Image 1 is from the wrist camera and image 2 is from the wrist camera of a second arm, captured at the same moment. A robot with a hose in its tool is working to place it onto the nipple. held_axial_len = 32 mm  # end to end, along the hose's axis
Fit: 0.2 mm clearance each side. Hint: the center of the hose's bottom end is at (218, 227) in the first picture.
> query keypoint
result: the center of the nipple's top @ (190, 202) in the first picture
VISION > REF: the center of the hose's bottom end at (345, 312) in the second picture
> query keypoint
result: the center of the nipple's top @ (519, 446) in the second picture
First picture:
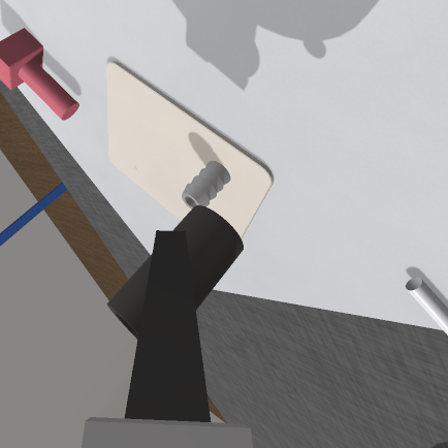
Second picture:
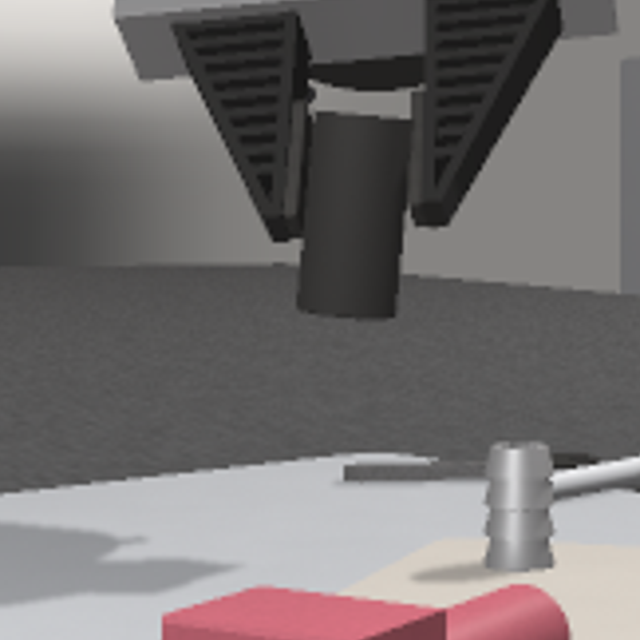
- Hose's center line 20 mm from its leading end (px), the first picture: (167, 288)
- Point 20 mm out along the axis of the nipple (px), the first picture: (154, 241)
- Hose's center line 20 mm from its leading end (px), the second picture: (357, 190)
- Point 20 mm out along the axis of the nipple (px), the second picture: (520, 311)
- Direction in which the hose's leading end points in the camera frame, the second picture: [-0.10, 1.00, 0.01]
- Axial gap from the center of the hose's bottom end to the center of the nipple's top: 18.1 mm
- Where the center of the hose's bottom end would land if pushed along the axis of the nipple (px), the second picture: (345, 424)
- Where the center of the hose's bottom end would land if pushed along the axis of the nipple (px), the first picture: (255, 183)
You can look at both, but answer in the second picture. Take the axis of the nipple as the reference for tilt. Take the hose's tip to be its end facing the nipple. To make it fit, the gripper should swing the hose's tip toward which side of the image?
Right
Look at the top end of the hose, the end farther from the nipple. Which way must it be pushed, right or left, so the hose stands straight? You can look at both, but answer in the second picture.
Left
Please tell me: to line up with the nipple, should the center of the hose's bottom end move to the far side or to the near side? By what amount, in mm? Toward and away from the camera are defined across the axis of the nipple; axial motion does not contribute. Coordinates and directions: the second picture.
28.1 mm to the near side
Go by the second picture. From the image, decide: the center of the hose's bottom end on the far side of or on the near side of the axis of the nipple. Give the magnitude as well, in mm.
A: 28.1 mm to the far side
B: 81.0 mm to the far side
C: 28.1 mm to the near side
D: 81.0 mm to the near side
A
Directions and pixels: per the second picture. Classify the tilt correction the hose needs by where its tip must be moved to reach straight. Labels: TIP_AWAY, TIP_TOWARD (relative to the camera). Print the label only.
TIP_TOWARD
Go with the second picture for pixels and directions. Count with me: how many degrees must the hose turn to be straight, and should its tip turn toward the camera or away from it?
3 degrees, toward the camera.
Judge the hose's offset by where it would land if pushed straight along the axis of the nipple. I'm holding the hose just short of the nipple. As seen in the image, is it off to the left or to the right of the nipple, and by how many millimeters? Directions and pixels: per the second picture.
To the left, 27.2 mm
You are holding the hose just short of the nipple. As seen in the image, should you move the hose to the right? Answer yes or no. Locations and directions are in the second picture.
Yes
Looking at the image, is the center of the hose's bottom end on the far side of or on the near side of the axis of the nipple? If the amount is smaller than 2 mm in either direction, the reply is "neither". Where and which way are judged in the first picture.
Near side
